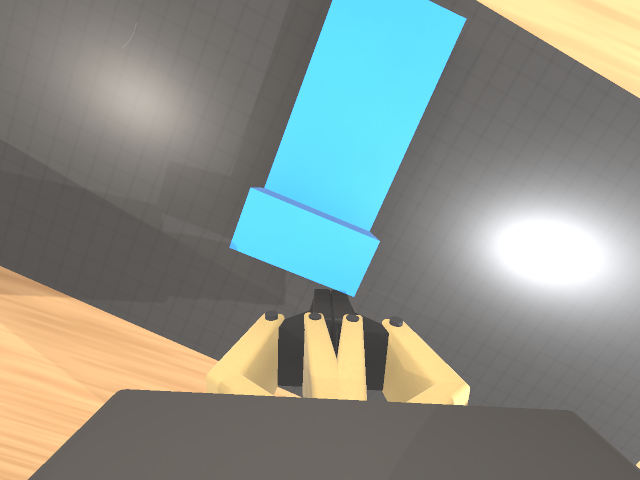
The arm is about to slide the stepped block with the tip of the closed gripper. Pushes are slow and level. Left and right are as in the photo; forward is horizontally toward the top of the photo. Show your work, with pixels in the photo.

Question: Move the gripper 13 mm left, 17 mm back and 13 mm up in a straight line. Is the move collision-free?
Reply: Path of the gripper's tip: [329, 314] to [299, 364]
Height above the table: 27 mm to 40 mm
Nothing is in the way.
Answer: Yes.
